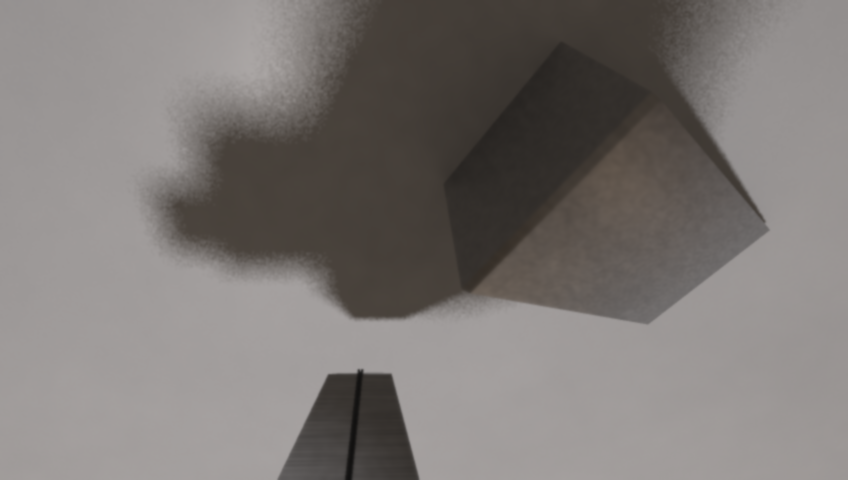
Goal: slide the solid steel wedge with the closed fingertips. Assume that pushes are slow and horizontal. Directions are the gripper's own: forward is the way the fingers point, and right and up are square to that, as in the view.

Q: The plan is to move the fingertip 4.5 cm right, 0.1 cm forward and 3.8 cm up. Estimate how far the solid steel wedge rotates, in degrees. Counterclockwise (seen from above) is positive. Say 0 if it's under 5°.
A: 0

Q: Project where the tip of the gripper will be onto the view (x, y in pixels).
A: (562, 268)

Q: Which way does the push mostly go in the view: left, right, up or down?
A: right

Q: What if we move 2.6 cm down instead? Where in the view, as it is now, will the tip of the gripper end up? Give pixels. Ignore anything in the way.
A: (365, 445)

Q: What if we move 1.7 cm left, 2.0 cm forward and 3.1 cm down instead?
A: (318, 399)
